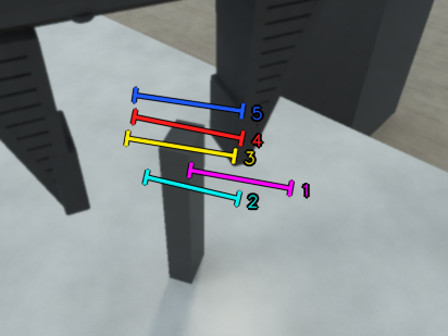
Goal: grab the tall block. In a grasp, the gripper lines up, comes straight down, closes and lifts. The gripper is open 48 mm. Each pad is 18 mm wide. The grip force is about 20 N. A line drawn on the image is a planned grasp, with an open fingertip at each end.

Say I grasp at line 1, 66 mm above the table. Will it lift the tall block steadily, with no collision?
No.
